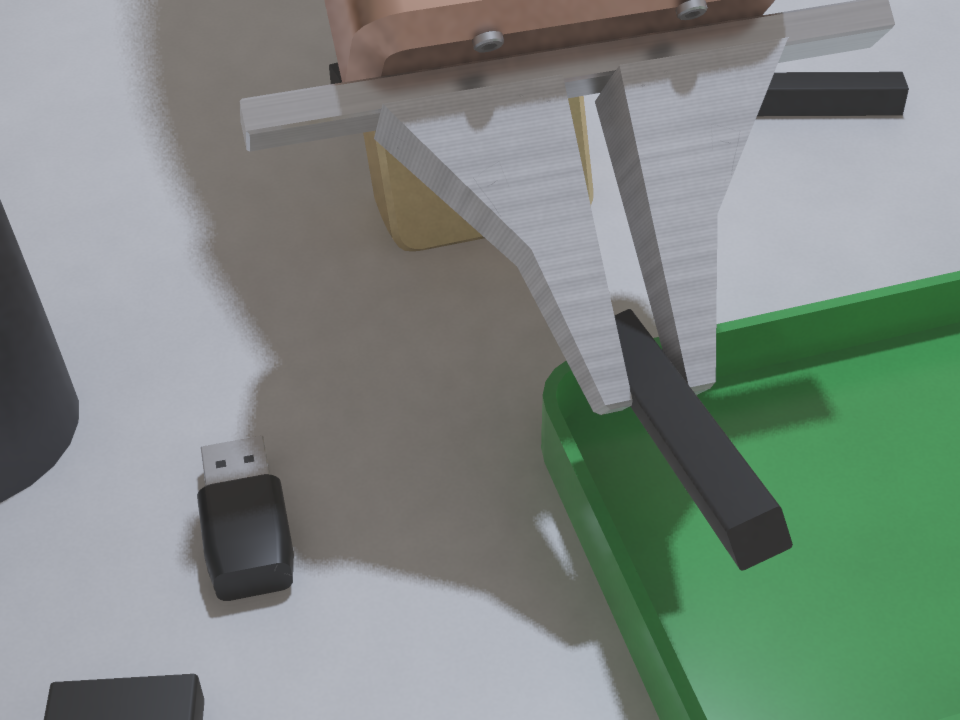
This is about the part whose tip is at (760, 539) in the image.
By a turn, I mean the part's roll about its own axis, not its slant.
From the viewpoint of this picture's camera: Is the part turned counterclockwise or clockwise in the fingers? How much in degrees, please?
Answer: counterclockwise, 16.0 degrees
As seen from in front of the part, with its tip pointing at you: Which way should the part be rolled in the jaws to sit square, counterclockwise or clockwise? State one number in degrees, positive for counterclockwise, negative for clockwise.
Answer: -16.0
